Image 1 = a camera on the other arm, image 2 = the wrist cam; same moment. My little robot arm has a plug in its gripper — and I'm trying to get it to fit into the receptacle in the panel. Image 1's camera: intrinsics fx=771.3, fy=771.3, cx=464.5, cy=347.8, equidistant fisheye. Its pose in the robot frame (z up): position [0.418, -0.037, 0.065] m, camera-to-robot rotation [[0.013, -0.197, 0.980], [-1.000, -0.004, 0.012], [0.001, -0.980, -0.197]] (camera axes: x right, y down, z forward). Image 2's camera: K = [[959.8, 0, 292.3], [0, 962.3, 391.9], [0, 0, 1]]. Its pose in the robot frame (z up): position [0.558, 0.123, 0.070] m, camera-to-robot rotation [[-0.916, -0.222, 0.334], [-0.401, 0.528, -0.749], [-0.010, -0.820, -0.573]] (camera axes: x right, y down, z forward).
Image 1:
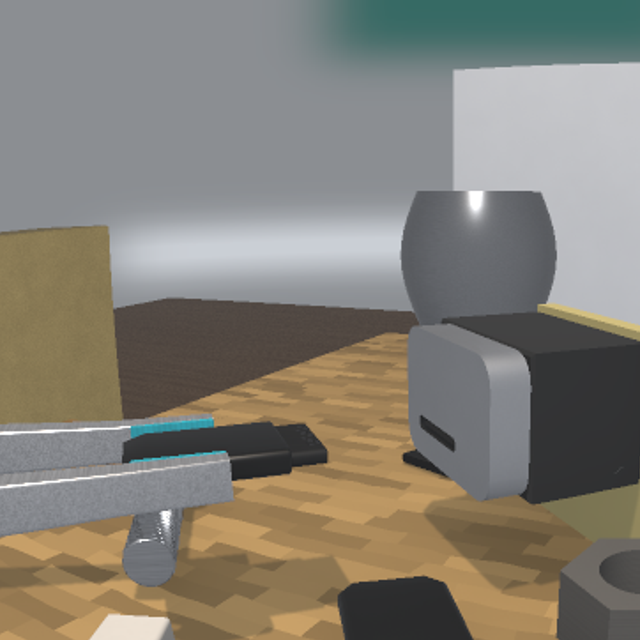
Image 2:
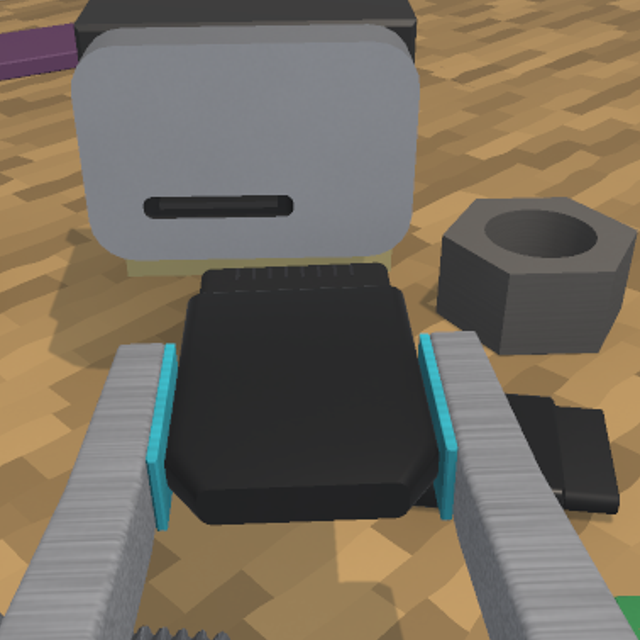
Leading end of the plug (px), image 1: (315, 441)
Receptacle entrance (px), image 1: (436, 432)
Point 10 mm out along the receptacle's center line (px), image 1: (405, 436)
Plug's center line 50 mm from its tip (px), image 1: (128, 462)
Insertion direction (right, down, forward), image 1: [0.91, -0.08, 0.40]
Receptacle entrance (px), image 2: (218, 207)
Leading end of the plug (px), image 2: (294, 277)
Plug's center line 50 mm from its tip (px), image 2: (303, 496)
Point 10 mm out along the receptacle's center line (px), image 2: (216, 230)
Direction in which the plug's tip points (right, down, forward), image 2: [-0.02, -0.57, 0.82]
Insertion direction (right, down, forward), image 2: [-0.02, -0.57, 0.82]
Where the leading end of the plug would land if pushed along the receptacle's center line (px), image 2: (290, 174)
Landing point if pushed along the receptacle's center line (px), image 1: (454, 425)
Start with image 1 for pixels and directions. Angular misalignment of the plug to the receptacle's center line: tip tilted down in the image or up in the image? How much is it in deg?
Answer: 0 deg
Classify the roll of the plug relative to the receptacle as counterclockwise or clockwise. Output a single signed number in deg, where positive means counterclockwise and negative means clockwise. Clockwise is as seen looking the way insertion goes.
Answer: 1
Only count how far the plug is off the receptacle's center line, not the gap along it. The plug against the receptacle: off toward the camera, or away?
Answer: toward the camera
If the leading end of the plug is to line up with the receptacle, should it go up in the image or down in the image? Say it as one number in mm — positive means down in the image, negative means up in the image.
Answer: 1.6
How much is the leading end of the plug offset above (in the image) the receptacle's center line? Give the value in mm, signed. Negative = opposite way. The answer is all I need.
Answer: 1.6
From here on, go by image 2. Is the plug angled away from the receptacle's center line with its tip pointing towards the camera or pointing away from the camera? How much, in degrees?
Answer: 0 deg
